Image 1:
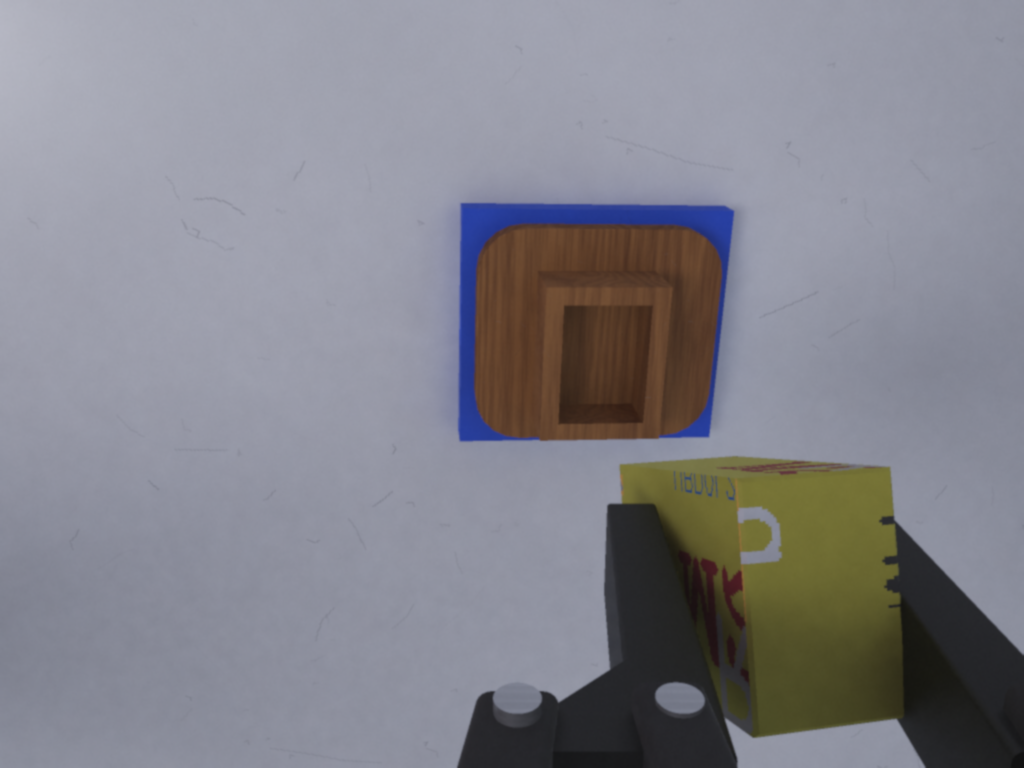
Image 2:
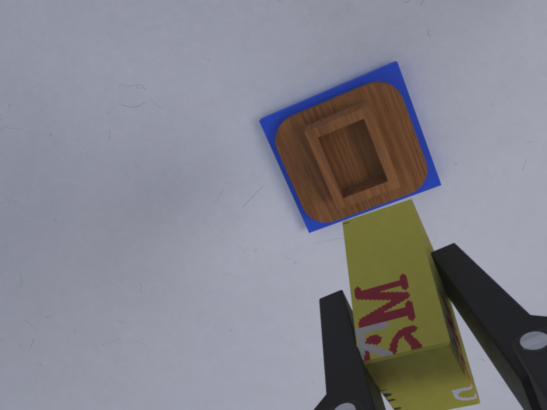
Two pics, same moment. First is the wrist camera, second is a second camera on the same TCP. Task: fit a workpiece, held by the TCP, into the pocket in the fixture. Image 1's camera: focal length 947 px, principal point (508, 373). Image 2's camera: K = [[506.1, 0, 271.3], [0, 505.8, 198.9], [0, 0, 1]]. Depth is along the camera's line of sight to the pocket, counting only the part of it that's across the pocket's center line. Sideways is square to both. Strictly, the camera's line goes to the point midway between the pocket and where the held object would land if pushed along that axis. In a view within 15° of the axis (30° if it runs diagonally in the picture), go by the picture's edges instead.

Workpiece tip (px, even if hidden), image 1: (682, 551)
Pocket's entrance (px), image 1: (604, 365)
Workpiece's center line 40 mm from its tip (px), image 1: (809, 594)
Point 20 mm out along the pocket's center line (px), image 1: (621, 394)
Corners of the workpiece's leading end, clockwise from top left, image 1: (621, 467), (730, 459), (743, 634), (633, 646)
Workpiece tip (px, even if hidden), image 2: (392, 242)
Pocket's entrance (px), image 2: (353, 159)
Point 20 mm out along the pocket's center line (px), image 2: (355, 171)
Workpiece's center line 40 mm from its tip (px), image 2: (419, 370)
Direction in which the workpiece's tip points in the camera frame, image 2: [0.02, -0.67, 0.74]
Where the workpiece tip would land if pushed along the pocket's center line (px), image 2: (369, 159)
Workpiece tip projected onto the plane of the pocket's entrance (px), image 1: (579, 355)

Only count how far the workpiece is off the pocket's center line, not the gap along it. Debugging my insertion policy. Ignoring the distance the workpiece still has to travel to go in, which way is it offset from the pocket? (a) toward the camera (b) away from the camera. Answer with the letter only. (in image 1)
a

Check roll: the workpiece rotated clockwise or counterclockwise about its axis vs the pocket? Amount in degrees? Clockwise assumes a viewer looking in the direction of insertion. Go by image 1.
Counterclockwise, 1.6°

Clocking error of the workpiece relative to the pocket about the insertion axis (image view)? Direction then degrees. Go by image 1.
CCW 1.6 deg

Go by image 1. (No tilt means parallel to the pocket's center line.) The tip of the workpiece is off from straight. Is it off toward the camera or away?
away

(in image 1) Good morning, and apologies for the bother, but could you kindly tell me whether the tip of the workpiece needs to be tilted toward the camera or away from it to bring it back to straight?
Toward

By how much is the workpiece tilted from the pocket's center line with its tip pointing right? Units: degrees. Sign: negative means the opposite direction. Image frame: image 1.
-16.1

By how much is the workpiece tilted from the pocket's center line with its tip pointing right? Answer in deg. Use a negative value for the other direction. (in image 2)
-4.6

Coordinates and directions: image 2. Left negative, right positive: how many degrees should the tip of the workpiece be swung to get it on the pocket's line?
4.6°
